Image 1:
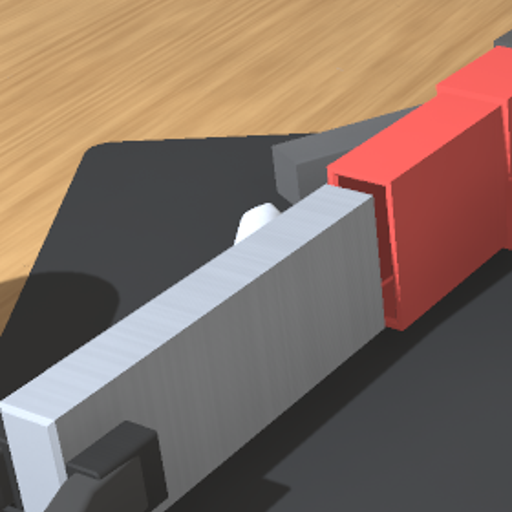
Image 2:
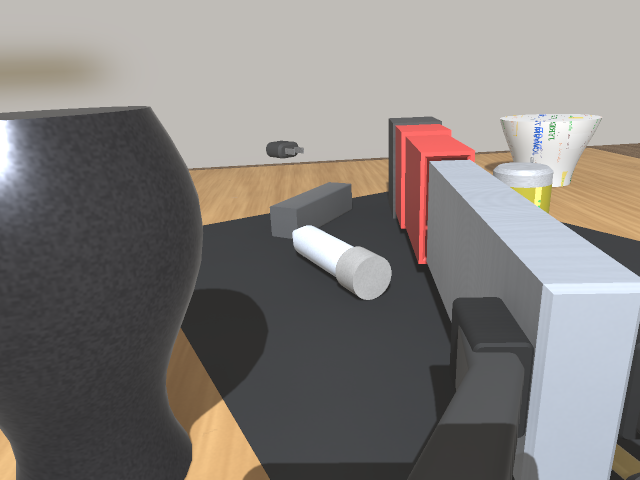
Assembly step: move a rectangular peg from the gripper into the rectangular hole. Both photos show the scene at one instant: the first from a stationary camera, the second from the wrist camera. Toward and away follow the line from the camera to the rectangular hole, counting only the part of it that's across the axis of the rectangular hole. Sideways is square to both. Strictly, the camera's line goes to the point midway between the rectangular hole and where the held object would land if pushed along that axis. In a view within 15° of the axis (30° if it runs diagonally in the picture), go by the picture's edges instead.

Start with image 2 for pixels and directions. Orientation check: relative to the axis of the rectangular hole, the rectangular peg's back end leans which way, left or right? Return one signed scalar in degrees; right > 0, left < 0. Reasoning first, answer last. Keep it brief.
Leading end at [446, 211]
50 mm back along its center line: [479, 257]
If it were straight, that would be at [479, 257]
The difference has a component of 0.4 px right
At about 3.5 px/mm, that's 0.4 / 3.5 = 0.1 mm
Its back end leans asin(0.1 / 50) = 0° that way
Answer: 0

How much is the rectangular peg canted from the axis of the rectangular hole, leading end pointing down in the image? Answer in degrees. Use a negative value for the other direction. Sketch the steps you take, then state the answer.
Leading end at [446, 211]
50 mm back along its center line: [479, 257]
If it were straight, that would be at [479, 257]
The difference has a component of 0.6 px down in the image
At about 3.23 px/mm, that's 0.6 / 3.23 = 0.2 mm
Its back end leans asin(0.2 / 50) = 0° that way
Answer: 0
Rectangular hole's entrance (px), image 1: [365, 250]
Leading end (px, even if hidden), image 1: [358, 254]
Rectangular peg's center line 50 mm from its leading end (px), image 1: [238, 344]
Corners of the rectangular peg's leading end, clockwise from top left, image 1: [332, 187], [372, 196], [383, 320], [345, 309]
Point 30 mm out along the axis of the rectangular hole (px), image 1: [296, 300]
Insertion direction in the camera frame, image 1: [0.44, -0.43, 0.79]
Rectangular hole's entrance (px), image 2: [445, 209]
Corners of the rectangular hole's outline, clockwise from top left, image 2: [427, 159], [468, 157], [462, 257], [425, 258]
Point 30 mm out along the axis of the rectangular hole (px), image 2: [462, 232]
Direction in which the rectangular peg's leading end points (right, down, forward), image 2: [0.07, -0.32, 0.94]
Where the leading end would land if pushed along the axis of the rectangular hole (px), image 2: [445, 209]
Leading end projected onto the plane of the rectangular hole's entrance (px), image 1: [365, 250]

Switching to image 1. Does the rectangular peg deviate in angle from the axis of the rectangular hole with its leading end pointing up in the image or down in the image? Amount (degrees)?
0°
